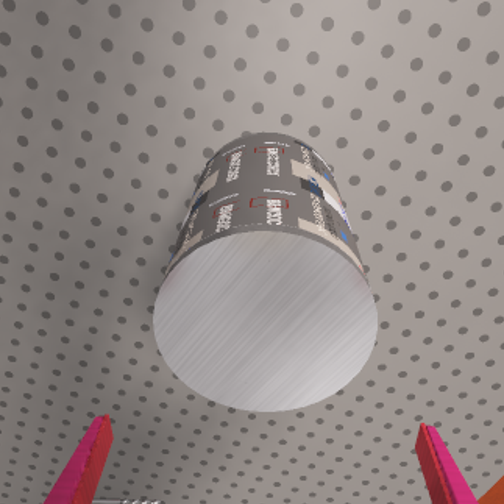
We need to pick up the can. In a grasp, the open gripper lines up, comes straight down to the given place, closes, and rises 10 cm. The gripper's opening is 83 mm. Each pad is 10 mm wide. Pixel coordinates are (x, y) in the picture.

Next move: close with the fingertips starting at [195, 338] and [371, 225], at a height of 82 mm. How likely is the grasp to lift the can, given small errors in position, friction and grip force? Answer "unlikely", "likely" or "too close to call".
too close to call
